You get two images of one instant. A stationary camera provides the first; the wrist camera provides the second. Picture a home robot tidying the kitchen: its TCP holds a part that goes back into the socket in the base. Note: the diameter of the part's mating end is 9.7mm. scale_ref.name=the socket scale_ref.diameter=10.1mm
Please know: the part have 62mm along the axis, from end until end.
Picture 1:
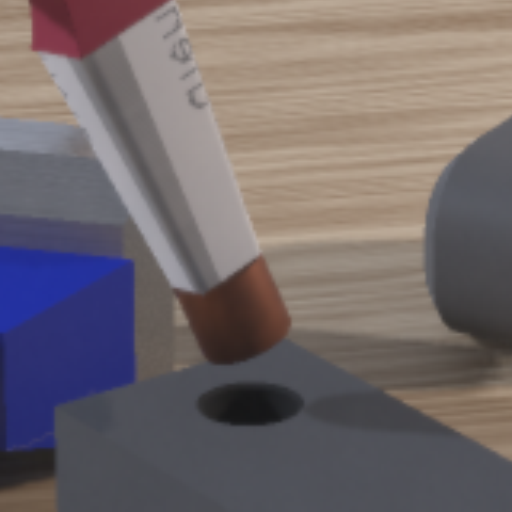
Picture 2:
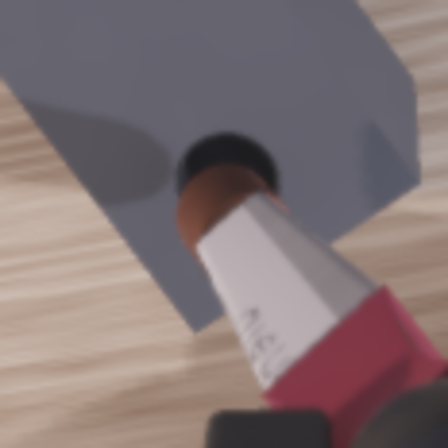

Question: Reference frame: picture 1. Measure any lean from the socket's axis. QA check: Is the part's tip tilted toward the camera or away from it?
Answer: The tip is tilted 2° away from the camera.

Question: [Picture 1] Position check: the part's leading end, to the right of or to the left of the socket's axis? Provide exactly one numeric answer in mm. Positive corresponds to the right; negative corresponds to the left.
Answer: 0

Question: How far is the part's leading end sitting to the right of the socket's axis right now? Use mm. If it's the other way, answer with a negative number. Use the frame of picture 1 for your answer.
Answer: 0

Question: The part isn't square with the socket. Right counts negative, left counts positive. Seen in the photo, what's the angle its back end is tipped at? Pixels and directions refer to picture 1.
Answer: 22°

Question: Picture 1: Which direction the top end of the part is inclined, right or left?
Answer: It is inclined to the left.
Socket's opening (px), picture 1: (249, 403)
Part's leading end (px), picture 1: (248, 340)
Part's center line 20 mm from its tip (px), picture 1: (173, 172)
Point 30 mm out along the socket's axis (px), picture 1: (246, 128)
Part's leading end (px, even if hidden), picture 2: (222, 210)
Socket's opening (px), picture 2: (227, 182)
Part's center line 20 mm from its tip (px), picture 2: (286, 291)
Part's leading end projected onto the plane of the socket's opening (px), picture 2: (228, 182)
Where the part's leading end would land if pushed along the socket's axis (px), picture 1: (249, 404)
